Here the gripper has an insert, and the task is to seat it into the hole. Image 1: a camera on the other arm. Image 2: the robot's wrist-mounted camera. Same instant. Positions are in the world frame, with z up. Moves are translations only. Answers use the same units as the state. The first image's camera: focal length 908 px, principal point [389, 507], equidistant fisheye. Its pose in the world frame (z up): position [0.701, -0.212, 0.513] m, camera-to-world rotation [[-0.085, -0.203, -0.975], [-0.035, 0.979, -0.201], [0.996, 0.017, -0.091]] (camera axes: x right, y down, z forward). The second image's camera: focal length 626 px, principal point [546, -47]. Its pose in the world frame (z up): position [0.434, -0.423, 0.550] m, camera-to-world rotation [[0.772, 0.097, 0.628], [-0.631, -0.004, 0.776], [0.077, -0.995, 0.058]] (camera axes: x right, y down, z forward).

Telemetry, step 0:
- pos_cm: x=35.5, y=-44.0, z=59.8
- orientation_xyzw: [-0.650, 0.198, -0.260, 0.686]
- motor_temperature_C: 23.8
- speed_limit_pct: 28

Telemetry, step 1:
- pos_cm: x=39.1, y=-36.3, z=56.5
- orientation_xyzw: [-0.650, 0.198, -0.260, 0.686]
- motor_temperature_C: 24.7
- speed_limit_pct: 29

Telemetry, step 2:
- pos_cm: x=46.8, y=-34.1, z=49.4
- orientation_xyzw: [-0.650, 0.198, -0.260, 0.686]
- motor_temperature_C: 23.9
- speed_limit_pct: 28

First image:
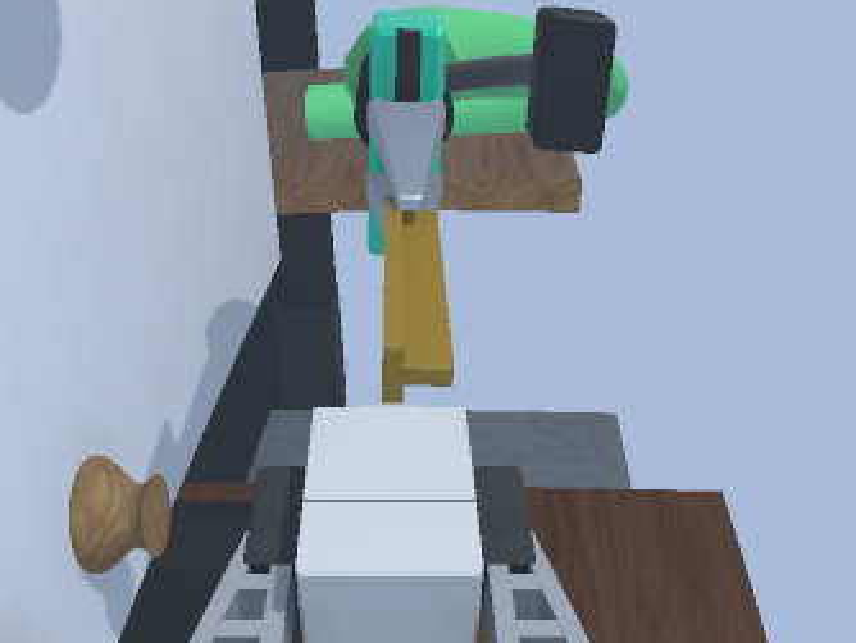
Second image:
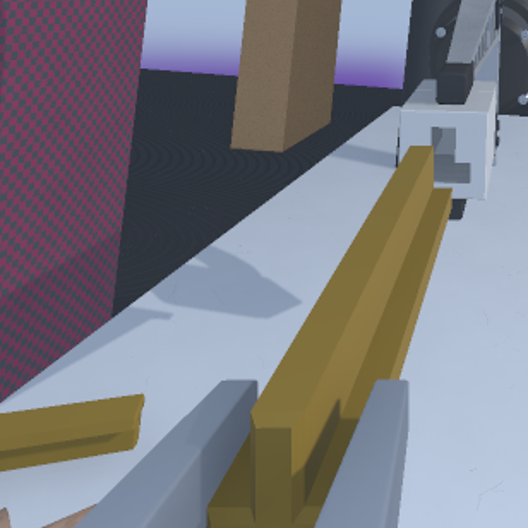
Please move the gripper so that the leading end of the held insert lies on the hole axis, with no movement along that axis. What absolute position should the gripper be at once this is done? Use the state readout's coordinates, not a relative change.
x=46.9, y=-34.1, z=48.8
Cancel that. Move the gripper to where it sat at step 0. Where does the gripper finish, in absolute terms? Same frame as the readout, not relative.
x=35.5, y=-44.0, z=59.8
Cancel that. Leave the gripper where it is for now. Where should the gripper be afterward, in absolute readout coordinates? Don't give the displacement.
x=46.8, y=-34.1, z=49.4
